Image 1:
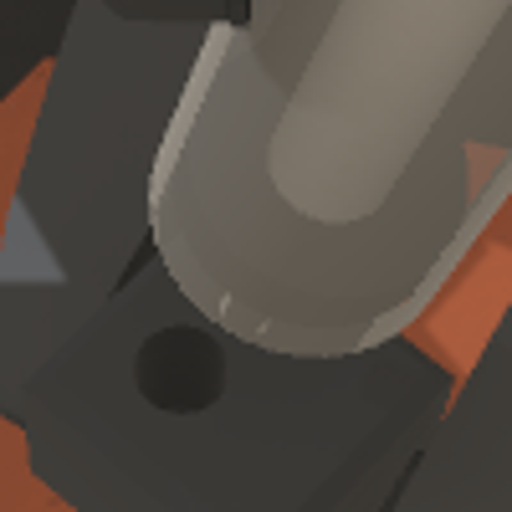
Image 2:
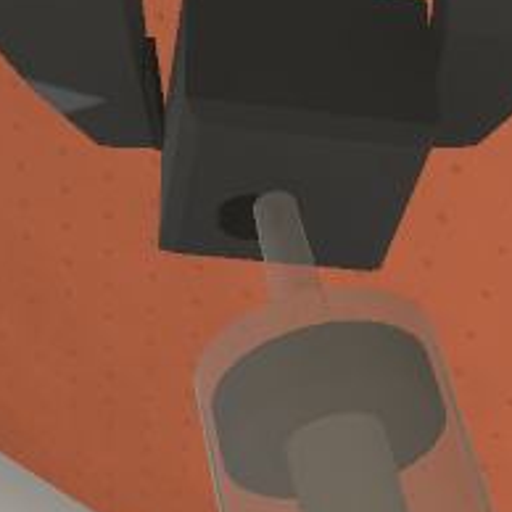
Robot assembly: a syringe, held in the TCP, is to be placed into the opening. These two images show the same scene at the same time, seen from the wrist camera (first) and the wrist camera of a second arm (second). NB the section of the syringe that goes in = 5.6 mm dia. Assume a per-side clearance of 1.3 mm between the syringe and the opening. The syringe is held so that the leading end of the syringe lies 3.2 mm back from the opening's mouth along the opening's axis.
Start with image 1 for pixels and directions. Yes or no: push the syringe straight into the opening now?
No. Tilt the syringe's rear end 10 deg left and 2 deg to the far side, pivoting on its tip. Shift the syringe 5 mm left and 4 mm to the near side. Then push it straight in.
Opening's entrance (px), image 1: (181, 369)
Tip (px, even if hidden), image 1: (244, 313)
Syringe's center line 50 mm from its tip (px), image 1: (404, 34)
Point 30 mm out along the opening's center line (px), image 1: (189, 204)
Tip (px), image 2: (274, 205)
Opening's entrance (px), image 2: (251, 217)
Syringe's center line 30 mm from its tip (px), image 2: (335, 442)
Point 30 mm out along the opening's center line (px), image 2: (254, 455)
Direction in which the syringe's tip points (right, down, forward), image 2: [-0.20, -0.81, 0.55]
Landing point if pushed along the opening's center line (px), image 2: (273, 182)
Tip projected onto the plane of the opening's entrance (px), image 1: (243, 329)
